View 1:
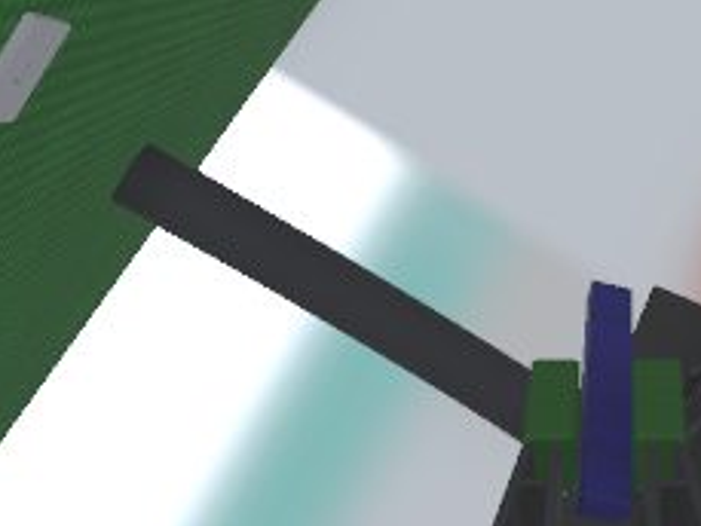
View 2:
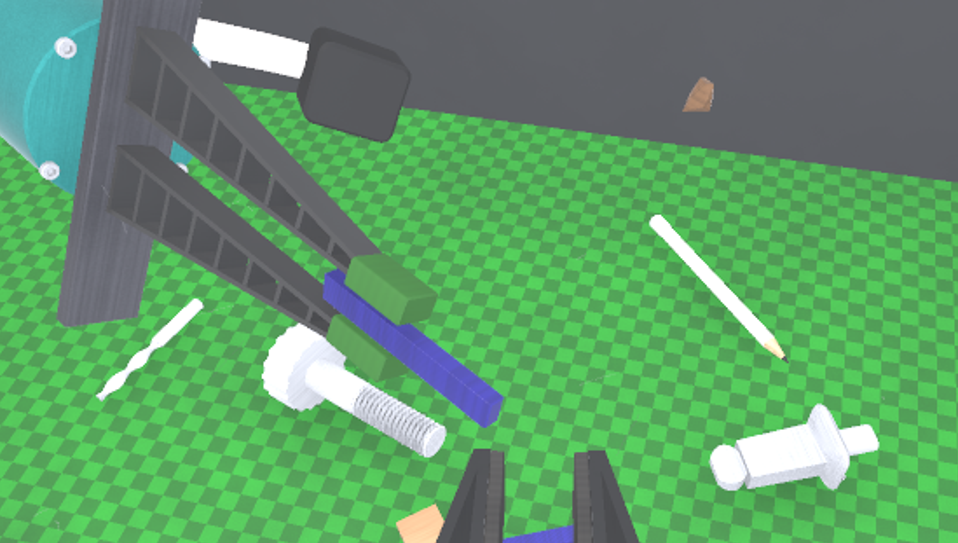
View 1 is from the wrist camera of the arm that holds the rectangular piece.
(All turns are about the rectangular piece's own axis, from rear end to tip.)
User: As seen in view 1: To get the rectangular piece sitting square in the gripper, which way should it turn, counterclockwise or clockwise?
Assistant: counterclockwise
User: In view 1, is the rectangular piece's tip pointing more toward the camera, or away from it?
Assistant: away
